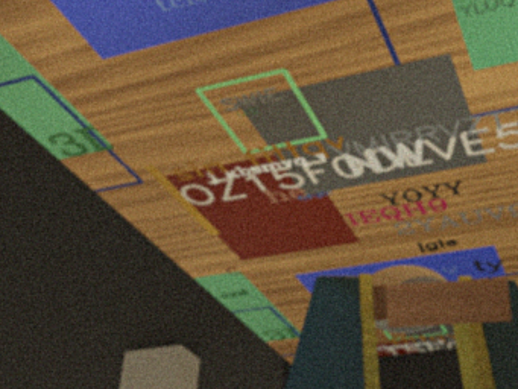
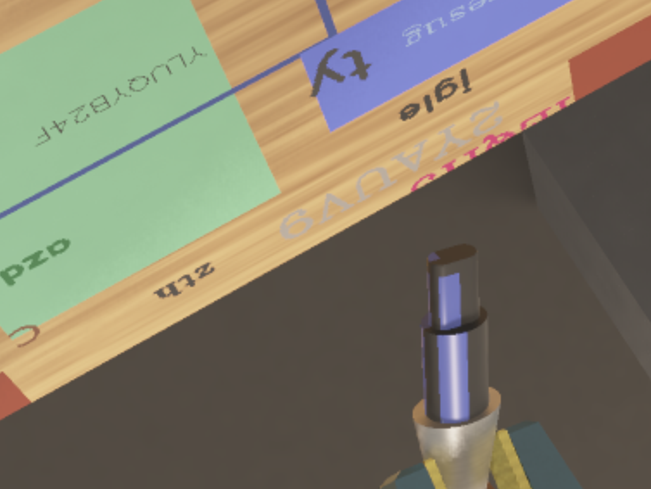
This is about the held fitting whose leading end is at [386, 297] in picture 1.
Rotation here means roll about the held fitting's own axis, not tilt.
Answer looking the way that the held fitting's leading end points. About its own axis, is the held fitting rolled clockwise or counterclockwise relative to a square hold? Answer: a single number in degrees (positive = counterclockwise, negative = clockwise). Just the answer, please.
4
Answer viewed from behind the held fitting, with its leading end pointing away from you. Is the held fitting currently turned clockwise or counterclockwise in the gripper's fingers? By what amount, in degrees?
4° counterclockwise
